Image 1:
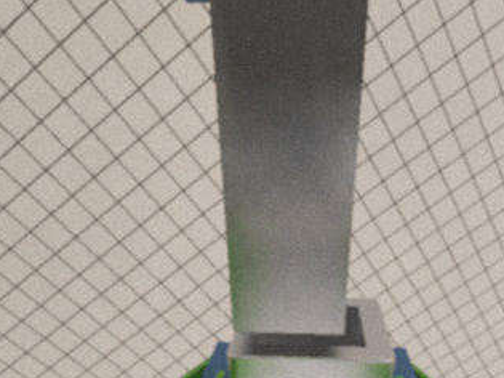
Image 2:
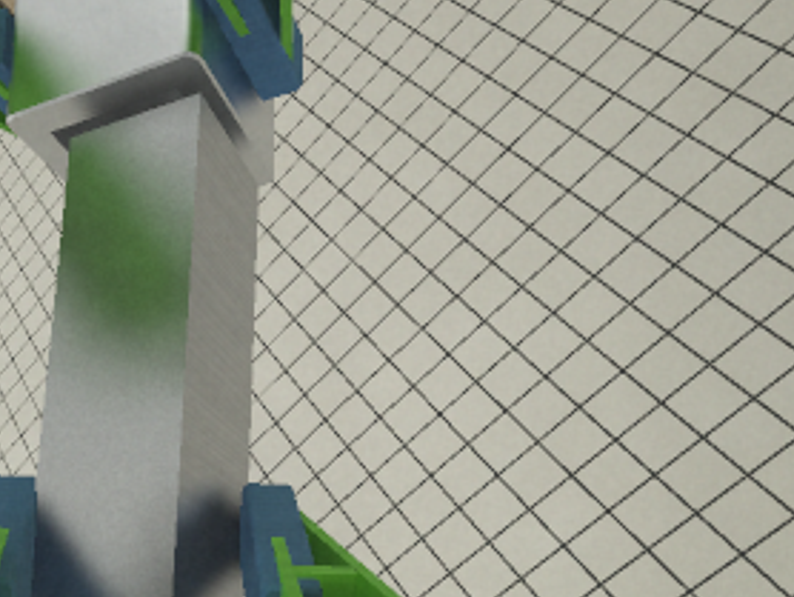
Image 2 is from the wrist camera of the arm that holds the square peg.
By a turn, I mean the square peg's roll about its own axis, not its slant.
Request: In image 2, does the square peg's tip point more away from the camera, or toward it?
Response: away
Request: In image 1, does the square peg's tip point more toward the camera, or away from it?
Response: away
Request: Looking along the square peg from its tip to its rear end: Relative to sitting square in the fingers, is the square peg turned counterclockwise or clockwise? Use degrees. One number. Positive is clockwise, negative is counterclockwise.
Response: 30
